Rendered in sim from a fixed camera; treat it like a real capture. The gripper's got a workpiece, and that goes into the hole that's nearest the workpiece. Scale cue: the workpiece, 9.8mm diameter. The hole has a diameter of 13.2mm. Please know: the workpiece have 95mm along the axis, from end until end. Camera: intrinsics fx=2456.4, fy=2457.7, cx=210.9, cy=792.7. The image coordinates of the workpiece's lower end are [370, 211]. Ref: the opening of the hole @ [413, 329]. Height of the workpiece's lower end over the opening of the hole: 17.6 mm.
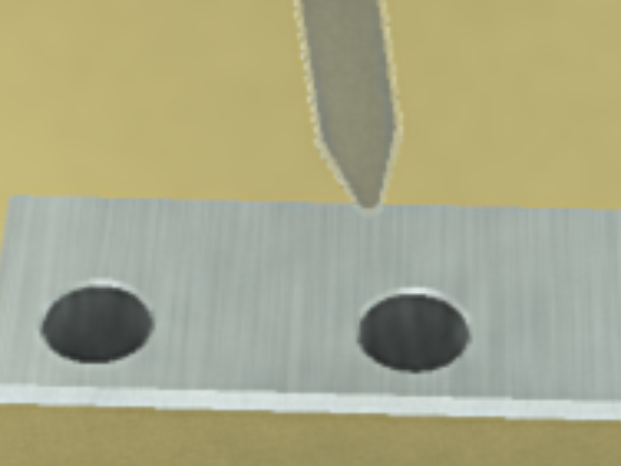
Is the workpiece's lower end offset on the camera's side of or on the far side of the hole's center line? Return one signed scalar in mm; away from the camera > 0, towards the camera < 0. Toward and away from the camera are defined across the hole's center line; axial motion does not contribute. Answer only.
1
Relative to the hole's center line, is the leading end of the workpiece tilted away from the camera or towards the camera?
Towards
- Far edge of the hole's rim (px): [415, 290]
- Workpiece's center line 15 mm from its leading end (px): [351, 84]
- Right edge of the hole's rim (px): [468, 331]
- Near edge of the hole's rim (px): [412, 369]
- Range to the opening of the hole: 30.0 cm
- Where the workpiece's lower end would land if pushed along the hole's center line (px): [366, 323]
